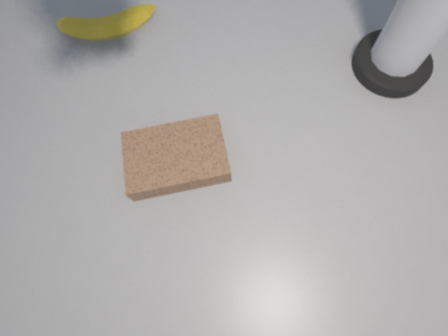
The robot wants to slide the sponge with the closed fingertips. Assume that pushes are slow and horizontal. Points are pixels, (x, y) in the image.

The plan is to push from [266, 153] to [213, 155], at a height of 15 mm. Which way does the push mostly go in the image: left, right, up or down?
left

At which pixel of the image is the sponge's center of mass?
[176, 157]

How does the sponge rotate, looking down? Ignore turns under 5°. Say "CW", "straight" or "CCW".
straight
